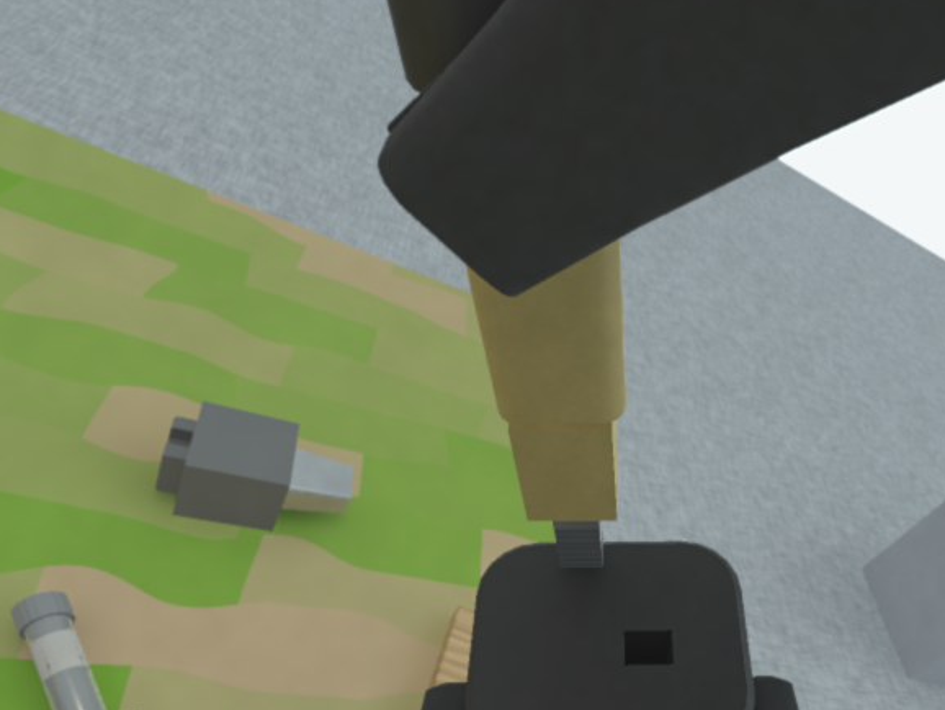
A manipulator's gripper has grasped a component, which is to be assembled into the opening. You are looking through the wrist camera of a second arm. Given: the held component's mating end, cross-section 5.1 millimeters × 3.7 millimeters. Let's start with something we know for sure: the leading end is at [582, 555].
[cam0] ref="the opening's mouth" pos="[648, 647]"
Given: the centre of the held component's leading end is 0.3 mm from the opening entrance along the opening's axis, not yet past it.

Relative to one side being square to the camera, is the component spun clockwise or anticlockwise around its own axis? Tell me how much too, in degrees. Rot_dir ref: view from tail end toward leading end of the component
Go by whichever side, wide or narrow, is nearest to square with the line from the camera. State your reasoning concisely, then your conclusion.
Across its leading end, its midline runs from [561, 555] to [603, 555]
Square to the camera, that would run from [561, 558] to [603, 552]
So it's rolled about 9° clockwise
Answer: 9° clockwise

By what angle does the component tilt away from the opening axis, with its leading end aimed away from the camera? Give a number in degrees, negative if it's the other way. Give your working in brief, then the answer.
Leading end at [582, 555]
30 mm back along its center line: [559, 372]
If it were straight, that would be at [571, 385]
The difference has a component of 13.6 px further from the camera
At about 8.06 px/mm, that's 13.6 / 8.06 = 1.7 mm
Its tail end leans asin(1.7 / 30) = 3° that way, so its leading end points nearer to the camera
Answer: -3

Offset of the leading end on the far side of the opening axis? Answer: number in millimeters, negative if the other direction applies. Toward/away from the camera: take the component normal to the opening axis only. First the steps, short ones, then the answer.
Leading end at [582, 555], opening at [648, 647]
Gap along the axis ≈ 0.3 mm
Pushed straight in, it lands at [582, 556]
Its miss has a component of 91.0 px further from the camera
Scale that way ≈ 7.69 px/mm
Offset = 91.0 / 7.69 = 11.8 mm
Answer: 11.8

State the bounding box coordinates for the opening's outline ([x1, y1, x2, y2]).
[624, 630, 673, 665]

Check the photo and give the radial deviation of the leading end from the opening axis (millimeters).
14.1
